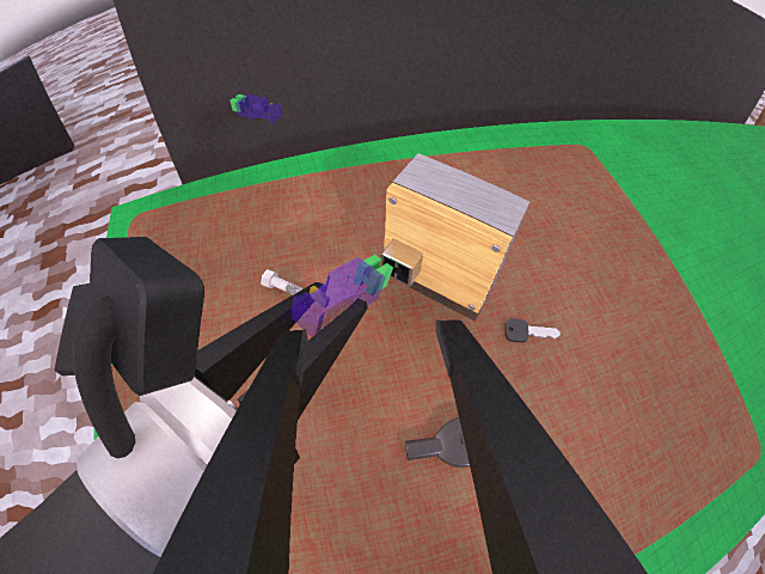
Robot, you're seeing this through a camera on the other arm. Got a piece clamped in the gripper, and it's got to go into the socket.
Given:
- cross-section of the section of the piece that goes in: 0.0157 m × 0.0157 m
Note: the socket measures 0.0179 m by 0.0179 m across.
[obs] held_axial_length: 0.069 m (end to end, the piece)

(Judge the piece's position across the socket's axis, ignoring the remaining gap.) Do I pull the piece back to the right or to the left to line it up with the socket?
right

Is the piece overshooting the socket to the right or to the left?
left

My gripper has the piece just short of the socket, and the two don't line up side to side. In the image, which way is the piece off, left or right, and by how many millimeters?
Left, 8 mm

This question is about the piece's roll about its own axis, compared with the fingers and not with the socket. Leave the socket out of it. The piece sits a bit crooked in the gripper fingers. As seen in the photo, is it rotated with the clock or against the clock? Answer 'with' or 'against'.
with

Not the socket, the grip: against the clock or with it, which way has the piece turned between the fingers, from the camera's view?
with

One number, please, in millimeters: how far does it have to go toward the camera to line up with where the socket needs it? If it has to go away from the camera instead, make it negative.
+3 mm

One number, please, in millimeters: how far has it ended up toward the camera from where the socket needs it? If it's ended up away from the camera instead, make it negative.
-3 mm

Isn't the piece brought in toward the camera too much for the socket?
No

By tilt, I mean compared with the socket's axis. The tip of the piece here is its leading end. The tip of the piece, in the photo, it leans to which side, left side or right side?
right

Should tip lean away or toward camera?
toward
